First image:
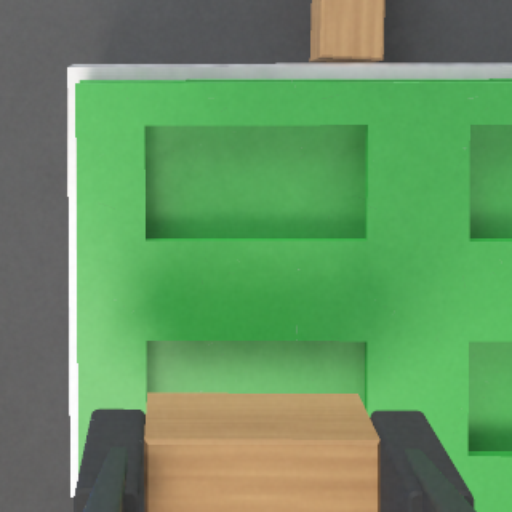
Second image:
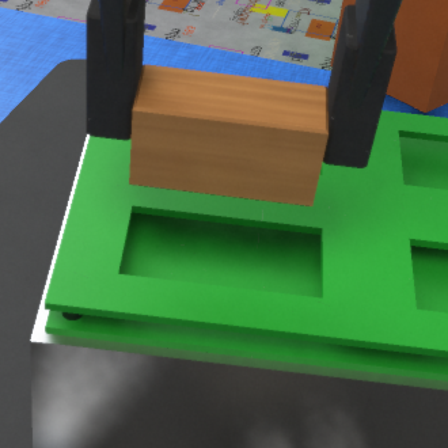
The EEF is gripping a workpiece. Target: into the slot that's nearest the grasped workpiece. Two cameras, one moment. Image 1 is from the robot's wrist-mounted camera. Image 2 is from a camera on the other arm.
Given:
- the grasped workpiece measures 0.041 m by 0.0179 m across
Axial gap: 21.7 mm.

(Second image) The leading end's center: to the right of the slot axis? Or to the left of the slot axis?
Left
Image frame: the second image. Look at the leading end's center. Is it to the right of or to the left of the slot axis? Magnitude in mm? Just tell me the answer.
Left, 2.7 mm
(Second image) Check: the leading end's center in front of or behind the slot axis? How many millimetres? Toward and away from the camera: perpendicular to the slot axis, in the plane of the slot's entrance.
Behind, 1.6 mm
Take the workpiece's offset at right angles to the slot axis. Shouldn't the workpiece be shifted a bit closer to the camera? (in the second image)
Yes
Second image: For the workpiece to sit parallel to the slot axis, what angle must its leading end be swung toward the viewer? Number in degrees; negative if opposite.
0
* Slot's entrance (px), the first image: (256, 398)
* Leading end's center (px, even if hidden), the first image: (252, 437)
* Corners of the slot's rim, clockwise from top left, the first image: (146, 340), (367, 341), (366, 455), (146, 454)
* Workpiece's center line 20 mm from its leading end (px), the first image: (262, 491)
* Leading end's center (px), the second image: (223, 173)
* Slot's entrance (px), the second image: (224, 250)
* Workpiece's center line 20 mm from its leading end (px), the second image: (233, 97)
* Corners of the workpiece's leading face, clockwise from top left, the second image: (141, 141), (309, 161), (309, 206), (132, 184)
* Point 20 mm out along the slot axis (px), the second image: (233, 184)
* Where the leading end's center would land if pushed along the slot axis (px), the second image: (213, 244)
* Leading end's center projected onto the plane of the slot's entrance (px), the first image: (244, 390)
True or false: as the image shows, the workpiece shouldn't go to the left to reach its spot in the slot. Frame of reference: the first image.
True
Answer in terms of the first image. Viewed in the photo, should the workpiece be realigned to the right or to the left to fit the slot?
Right
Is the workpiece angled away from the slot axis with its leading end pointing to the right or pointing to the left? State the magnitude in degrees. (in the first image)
0°
